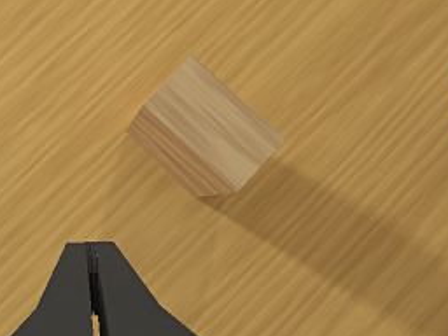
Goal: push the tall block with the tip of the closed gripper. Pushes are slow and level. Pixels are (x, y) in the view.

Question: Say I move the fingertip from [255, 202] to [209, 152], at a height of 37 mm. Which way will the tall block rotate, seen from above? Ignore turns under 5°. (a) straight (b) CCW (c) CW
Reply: a
